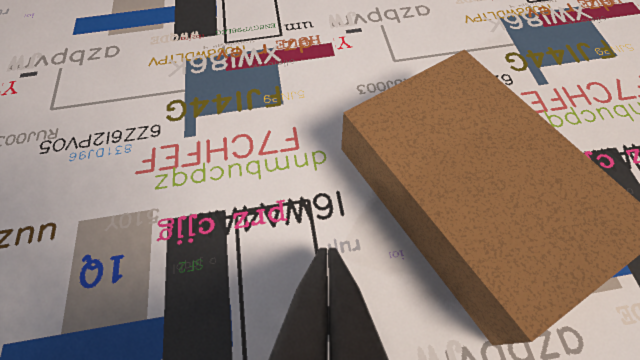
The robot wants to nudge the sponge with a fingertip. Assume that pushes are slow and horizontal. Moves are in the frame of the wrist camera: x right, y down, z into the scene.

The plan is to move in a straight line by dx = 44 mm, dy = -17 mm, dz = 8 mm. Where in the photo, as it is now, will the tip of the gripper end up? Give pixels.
(439, 210)

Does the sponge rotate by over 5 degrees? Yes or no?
No
